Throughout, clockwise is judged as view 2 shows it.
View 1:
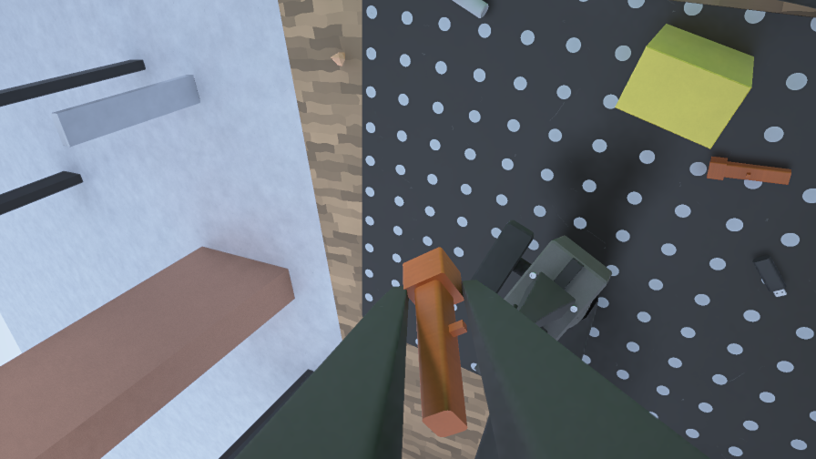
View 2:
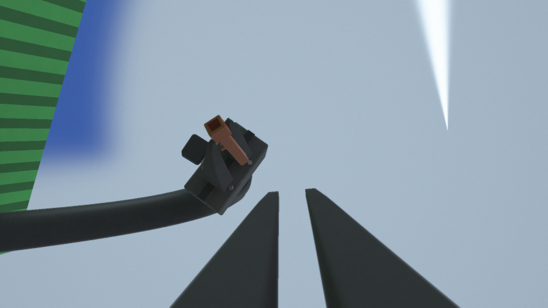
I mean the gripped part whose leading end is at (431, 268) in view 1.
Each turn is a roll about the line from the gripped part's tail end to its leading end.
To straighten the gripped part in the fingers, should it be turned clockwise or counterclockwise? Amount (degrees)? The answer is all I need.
25.5° counterclockwise
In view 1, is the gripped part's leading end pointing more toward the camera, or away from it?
Away
